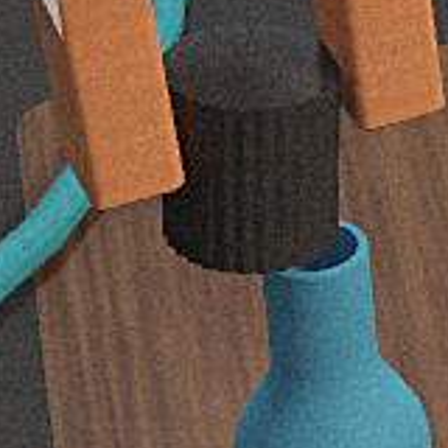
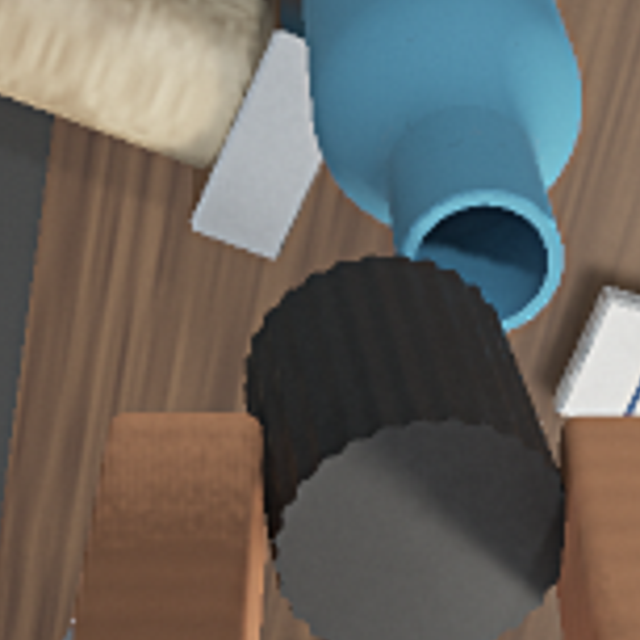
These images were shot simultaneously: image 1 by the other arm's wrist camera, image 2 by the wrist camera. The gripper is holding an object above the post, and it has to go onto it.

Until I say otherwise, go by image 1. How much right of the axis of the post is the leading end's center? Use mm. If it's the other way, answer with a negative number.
-6

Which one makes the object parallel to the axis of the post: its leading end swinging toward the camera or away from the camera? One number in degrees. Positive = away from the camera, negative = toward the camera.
+1

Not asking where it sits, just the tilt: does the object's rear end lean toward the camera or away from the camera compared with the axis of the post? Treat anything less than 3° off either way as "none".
none

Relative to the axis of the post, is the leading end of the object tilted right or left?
Left

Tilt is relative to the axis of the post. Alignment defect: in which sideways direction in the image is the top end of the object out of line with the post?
Right

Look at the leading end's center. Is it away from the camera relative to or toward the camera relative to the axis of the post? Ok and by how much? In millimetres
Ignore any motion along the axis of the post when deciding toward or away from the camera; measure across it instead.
6 mm toward

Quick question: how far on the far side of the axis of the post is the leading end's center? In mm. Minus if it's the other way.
-6

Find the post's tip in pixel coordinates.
(313,246)

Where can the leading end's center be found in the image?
(250,226)

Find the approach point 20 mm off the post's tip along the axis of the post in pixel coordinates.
(297,78)

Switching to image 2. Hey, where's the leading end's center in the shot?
(376,372)

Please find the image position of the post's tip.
(481,266)

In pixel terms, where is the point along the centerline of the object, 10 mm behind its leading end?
(401,462)

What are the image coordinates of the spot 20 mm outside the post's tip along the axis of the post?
(517,435)

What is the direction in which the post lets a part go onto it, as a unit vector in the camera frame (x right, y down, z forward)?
[-0.05, -0.55, 0.83]

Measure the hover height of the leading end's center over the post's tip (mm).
7

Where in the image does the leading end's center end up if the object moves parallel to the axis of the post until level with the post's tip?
(370,318)

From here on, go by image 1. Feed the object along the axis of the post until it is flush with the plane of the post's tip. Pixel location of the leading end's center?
(256,283)

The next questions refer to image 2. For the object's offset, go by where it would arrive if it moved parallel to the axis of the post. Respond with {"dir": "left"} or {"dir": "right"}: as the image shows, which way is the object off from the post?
{"dir": "left"}
